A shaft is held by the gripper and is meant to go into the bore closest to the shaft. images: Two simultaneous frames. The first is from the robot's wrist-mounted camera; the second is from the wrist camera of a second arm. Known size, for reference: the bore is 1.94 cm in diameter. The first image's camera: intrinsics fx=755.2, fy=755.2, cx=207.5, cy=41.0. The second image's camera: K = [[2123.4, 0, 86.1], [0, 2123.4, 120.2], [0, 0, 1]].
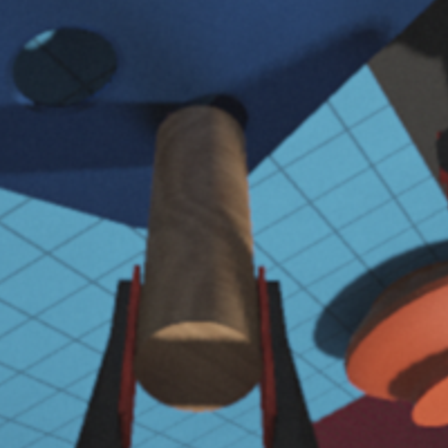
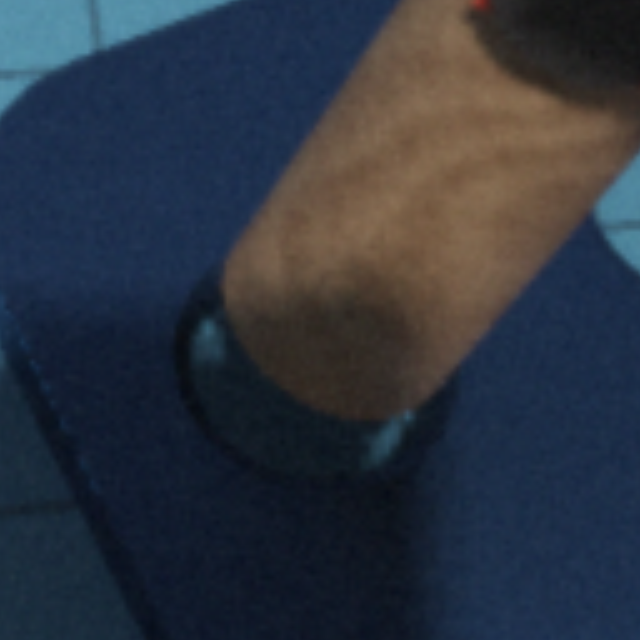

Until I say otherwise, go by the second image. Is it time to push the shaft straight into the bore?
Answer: Not yet. Tilt the shaft's back end 15 degrees to the left and 15 degrees toward the viewer, pivoting on its tip. Shift the shaft 0.5 mm to the left and 2.2 mm toward the viewer. Then guide it straight in.
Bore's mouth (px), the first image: (206,130)
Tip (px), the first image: (200,143)
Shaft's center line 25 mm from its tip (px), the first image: (199,224)
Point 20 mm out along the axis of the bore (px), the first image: (235,204)
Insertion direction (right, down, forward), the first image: [-0.28, -0.62, 0.73]
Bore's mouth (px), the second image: (317,356)
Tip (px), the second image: (336,314)
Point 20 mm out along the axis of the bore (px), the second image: (351,232)
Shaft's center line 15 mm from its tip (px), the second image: (426,196)
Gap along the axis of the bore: 3.4 mm
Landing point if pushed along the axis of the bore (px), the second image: (330,334)
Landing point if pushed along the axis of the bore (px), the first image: (196,132)

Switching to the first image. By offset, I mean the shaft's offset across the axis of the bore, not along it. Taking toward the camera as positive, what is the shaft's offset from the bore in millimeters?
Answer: 0.9 mm
